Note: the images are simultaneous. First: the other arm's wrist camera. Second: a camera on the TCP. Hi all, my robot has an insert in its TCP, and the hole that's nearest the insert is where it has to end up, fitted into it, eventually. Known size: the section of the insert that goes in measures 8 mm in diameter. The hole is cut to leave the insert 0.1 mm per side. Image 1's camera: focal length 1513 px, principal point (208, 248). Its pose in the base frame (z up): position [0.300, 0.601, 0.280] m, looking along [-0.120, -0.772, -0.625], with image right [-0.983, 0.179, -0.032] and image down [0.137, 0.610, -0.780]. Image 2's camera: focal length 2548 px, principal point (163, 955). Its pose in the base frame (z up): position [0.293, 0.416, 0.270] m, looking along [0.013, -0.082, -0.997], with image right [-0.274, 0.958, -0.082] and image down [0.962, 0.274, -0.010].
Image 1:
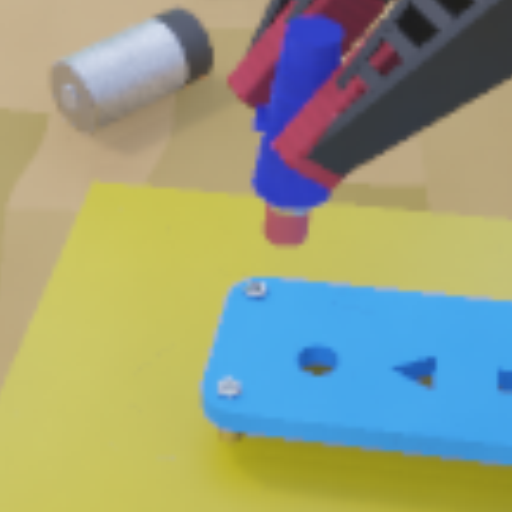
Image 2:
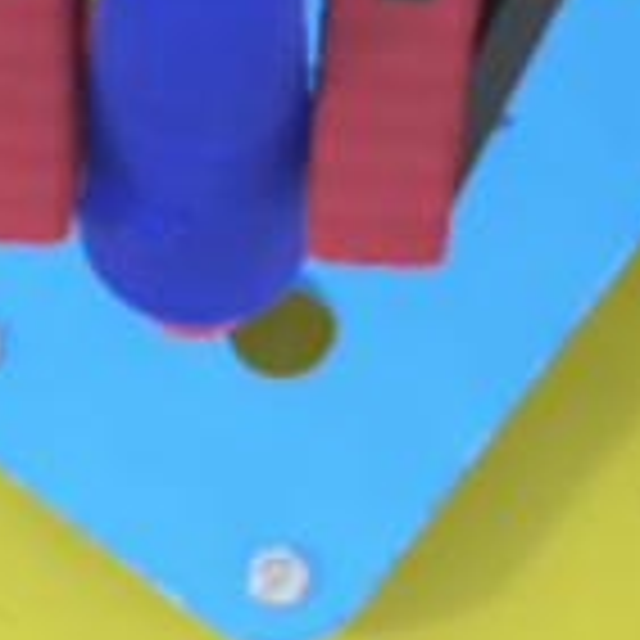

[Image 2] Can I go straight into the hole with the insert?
Not yet. Tilt the insert's back end 4 degrees left and 5 degrees down in the image, pivoting on its tip. Shift the insert 4.3 mm right and 4.8 mm up in the image. Then guide it straight in.
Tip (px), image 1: (285, 233)
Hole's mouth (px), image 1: (318, 360)
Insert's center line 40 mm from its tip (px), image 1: (312, 45)
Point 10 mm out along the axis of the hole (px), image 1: (319, 320)
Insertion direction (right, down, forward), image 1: [0.03, 0.78, 0.62]
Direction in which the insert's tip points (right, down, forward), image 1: [-0.08, 0.76, 0.65]
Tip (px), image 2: (195, 279)
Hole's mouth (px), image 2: (282, 323)
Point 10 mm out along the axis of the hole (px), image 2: (276, 286)
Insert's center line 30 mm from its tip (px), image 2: (199, 64)
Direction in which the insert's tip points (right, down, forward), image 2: [0.01, 0.09, 1.00]
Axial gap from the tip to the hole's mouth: 29.5 mm
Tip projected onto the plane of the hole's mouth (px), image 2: (223, 389)
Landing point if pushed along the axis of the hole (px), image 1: (285, 354)
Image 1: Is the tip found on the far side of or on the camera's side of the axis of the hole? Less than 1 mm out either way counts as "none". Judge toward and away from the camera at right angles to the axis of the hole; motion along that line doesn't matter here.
Far side
